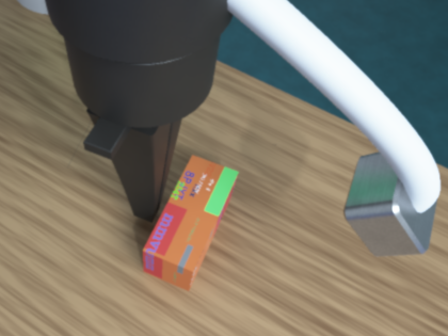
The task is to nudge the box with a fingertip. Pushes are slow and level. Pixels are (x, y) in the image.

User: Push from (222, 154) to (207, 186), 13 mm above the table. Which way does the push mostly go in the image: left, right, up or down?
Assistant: down

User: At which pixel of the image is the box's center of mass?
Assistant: (190, 222)

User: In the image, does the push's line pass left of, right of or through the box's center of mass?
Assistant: Through it

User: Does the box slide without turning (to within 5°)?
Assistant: Yes.
